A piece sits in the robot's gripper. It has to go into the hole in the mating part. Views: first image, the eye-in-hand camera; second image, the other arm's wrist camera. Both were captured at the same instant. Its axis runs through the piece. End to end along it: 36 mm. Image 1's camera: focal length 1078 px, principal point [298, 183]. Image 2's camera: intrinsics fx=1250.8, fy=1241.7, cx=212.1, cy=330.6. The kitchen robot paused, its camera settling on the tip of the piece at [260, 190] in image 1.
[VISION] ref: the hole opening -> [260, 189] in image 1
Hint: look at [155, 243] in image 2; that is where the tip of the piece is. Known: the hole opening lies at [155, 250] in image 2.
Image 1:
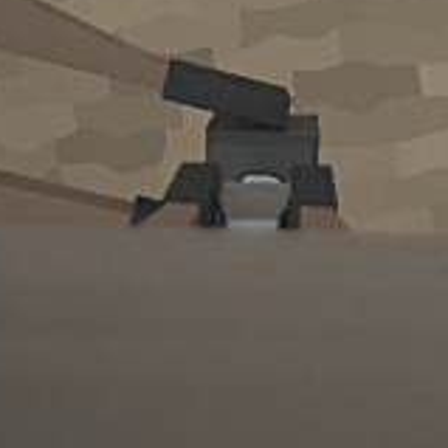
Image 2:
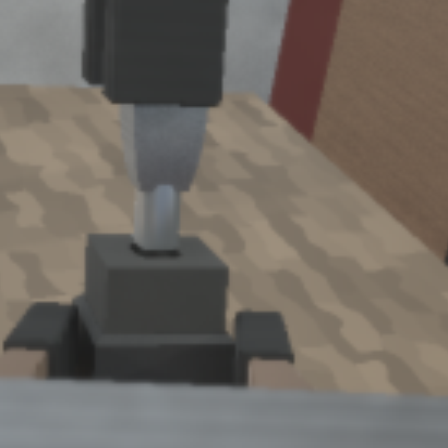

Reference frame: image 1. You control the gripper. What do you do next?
It's lined up and straight, so slide it straight in.
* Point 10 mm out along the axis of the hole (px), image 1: [258, 201]
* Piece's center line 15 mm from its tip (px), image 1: [256, 209]
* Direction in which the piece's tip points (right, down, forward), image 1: [0.00, -0.21, 0.98]
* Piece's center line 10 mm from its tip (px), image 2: [159, 174]
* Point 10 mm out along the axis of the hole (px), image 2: [158, 180]
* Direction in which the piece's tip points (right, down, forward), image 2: [-0.07, 0.95, 0.30]
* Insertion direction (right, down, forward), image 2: [-0.07, 0.95, 0.30]
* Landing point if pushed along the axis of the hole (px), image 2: [155, 250]
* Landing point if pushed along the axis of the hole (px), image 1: [260, 189]
